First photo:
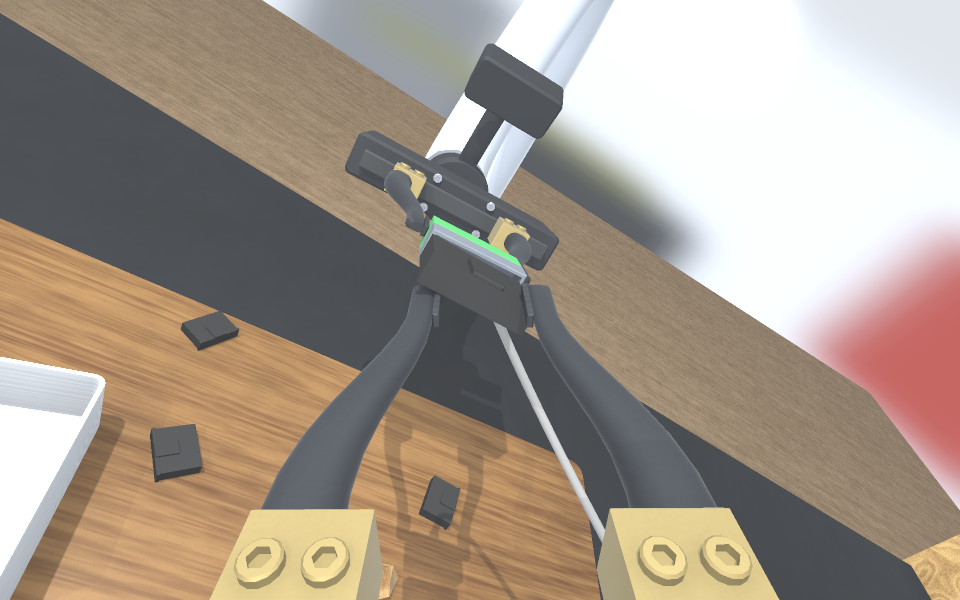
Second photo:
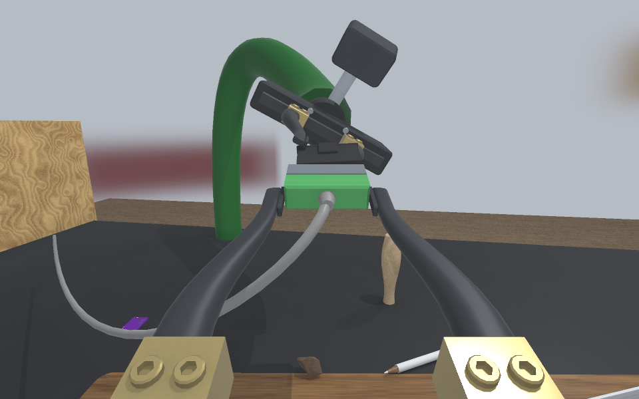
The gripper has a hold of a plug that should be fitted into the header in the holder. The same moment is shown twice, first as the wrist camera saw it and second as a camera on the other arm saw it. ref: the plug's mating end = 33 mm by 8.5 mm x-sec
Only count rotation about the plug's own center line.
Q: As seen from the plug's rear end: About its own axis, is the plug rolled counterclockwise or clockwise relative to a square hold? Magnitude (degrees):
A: clockwise, 31°
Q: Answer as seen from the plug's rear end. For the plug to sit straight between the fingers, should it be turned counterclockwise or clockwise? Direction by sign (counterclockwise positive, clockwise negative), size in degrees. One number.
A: 31
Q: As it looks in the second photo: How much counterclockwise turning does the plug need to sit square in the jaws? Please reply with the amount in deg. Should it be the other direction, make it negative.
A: -31
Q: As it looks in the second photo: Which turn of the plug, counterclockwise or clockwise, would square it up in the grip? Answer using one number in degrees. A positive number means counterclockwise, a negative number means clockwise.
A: -31
